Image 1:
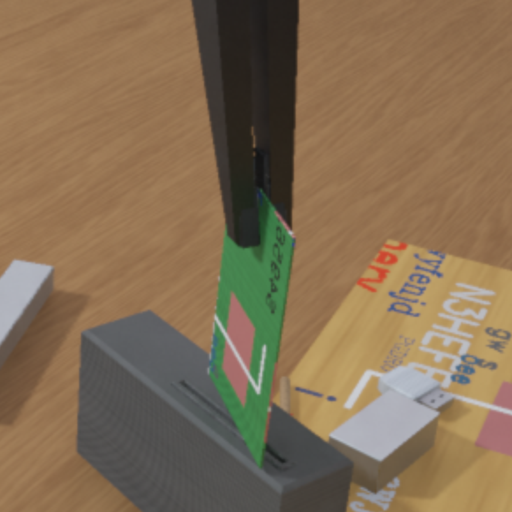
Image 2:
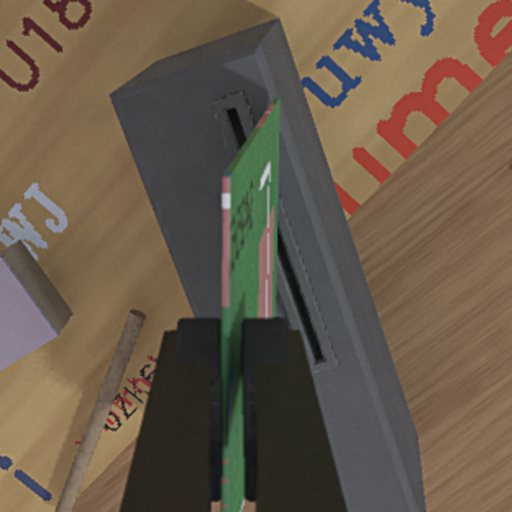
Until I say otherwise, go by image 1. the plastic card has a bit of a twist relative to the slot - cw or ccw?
cw
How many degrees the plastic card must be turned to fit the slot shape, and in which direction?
19.9° counterclockwise
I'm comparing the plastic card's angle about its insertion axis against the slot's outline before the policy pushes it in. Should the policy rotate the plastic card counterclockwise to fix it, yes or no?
Yes.
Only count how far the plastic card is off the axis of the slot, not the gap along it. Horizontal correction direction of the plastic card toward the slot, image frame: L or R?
L
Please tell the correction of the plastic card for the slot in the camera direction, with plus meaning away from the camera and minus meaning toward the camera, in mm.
+1.2 mm
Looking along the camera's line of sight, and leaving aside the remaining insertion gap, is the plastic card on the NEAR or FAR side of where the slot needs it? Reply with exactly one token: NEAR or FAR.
NEAR
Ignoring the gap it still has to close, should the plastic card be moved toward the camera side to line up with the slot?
No
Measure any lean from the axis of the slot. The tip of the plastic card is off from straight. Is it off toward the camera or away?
away
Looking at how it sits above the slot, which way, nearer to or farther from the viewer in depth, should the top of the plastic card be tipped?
Away from the viewer
